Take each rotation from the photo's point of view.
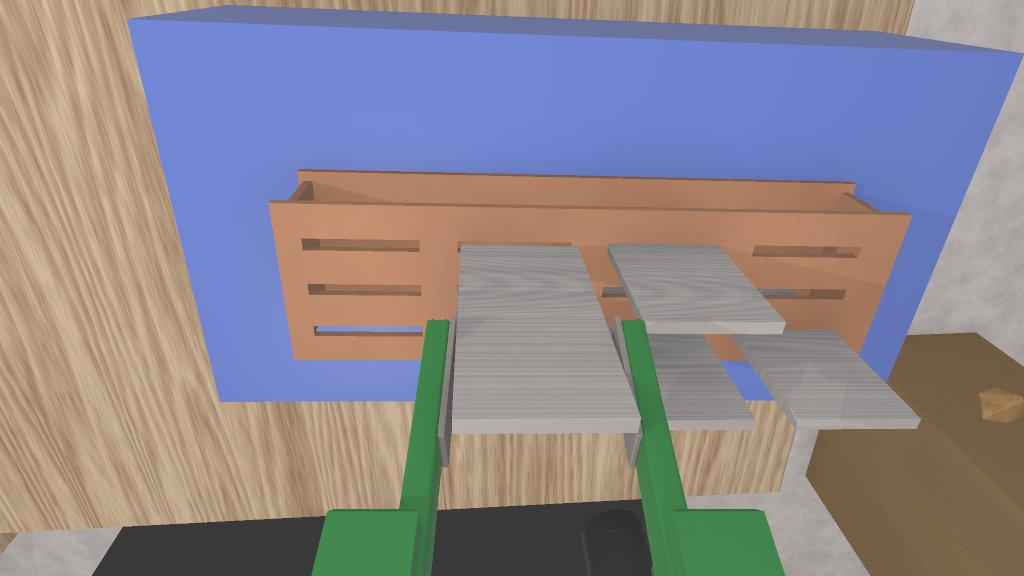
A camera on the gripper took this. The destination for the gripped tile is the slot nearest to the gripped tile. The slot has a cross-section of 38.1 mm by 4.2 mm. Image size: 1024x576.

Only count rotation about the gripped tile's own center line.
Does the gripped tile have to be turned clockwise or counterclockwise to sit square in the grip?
counterclockwise

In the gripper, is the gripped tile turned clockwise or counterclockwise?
clockwise

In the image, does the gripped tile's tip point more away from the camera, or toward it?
away
